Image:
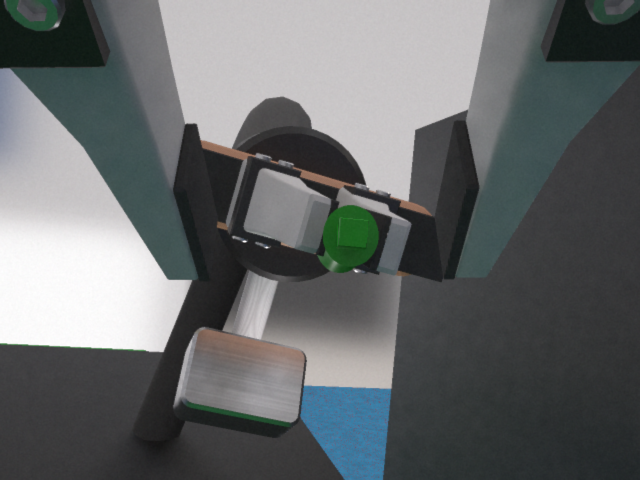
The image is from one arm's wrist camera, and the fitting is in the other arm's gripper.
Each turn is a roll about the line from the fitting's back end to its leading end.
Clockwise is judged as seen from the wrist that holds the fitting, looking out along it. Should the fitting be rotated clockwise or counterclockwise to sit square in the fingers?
counterclockwise
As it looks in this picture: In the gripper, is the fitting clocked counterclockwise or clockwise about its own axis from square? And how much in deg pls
counterclockwise, 8.8°
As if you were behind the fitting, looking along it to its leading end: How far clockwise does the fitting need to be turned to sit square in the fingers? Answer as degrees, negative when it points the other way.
-8.8
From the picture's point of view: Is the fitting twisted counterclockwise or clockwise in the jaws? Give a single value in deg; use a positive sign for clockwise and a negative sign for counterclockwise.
-8.8
